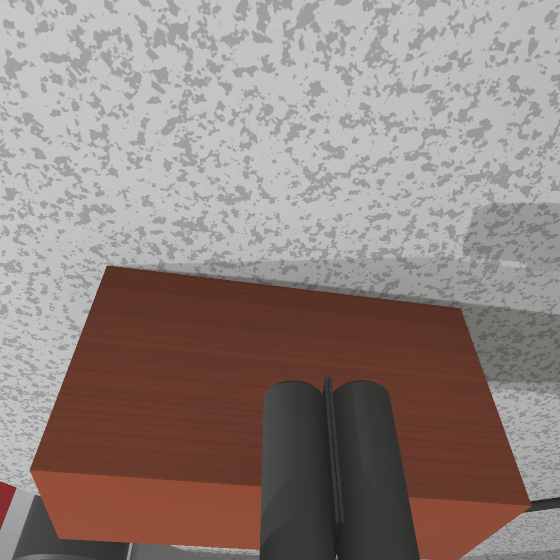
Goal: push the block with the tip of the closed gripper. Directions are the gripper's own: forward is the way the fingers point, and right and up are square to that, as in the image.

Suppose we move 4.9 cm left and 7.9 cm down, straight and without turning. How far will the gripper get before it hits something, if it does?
About 2.5 cm

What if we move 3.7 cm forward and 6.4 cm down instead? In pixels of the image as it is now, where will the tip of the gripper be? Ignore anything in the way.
[308, 410]

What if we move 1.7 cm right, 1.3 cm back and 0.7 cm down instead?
[402, 471]
